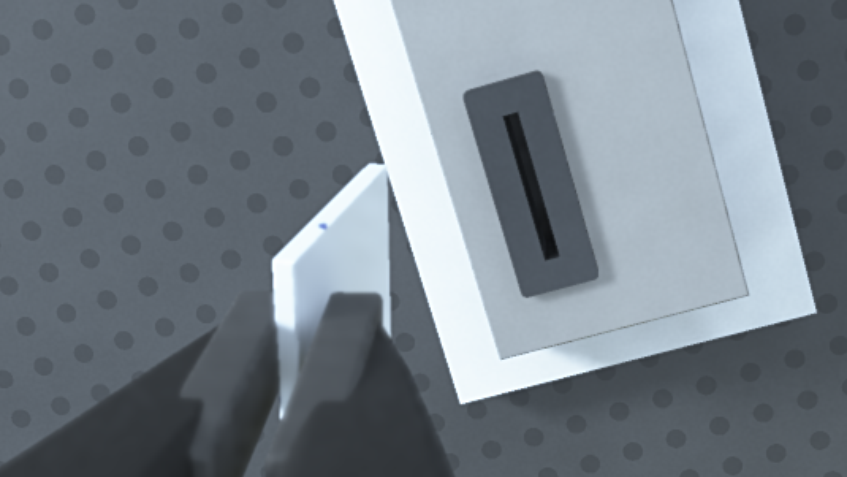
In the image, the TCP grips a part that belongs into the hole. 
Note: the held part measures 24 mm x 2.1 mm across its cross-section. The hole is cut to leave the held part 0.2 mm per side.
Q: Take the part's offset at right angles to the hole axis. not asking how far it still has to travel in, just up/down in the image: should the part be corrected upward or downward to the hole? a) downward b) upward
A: a
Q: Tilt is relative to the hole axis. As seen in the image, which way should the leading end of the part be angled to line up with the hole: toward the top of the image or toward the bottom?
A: bottom
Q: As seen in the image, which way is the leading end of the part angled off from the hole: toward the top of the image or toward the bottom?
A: top
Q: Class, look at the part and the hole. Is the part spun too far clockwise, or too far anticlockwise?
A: clockwise
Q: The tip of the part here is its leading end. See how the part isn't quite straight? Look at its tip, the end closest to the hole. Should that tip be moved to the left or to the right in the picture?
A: Left
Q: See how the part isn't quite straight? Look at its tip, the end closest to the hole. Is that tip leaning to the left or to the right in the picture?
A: Right
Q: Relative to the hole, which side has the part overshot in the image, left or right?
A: Left
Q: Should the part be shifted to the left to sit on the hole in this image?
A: No
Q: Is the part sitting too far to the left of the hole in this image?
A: Yes
